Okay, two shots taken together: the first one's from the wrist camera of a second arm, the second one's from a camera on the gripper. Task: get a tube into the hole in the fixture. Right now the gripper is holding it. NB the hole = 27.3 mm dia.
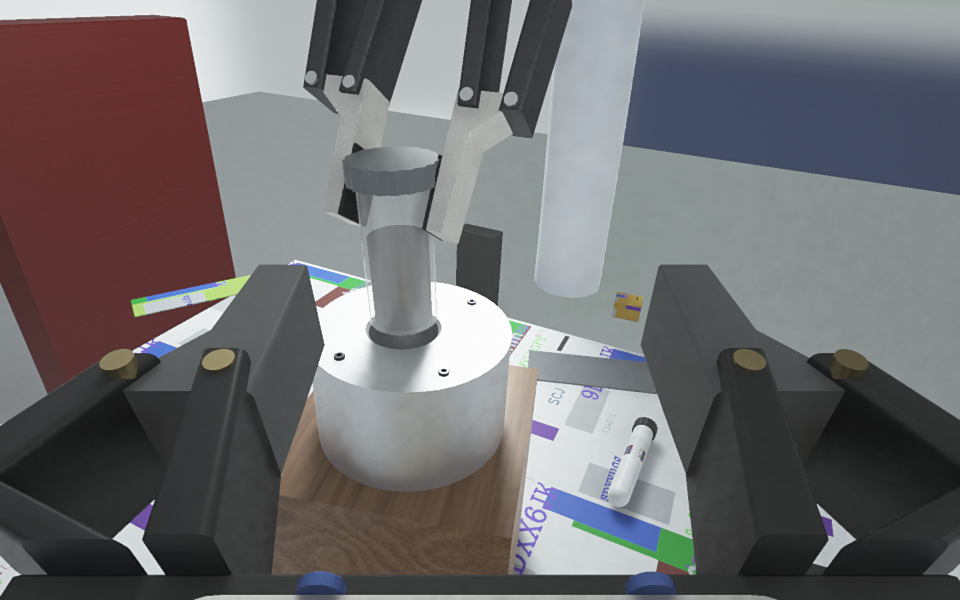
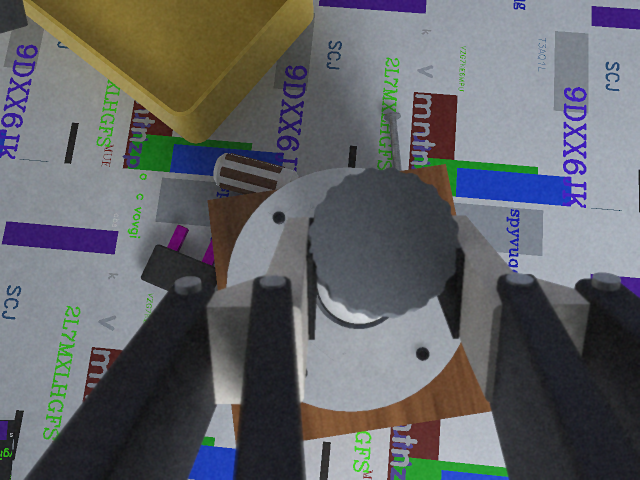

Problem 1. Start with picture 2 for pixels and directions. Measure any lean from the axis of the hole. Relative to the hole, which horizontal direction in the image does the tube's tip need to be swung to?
Right
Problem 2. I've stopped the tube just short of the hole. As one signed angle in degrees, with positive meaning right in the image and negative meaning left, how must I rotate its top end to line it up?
-3°
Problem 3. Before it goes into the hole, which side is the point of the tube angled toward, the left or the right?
It's angled toward the left.
